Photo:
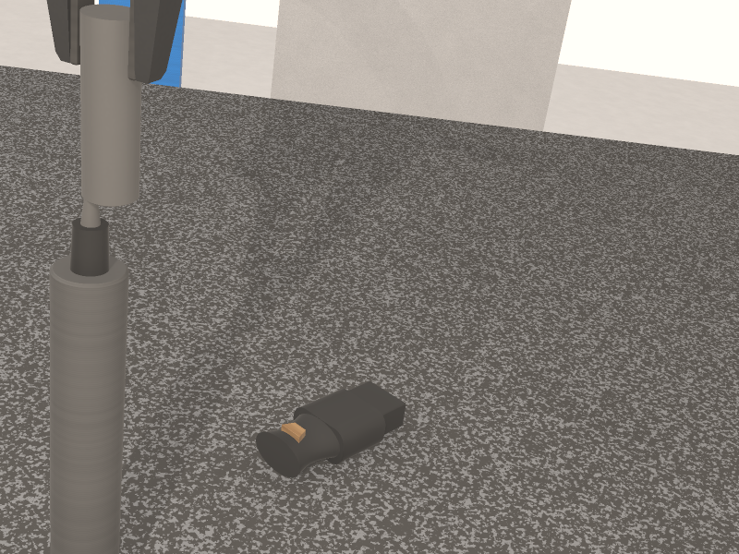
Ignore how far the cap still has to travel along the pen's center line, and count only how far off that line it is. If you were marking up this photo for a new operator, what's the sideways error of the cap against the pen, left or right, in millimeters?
Right, 4 mm
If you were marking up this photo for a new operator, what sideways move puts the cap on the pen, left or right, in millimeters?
Left, 4 mm
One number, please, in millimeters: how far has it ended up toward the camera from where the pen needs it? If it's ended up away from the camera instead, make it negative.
+2 mm
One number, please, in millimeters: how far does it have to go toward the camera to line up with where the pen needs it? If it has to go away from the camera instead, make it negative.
-2 mm
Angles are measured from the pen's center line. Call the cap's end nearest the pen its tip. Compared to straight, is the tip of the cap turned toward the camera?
No
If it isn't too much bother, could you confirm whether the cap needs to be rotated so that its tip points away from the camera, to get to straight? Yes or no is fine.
No
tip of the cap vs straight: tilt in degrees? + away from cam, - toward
+1.8°
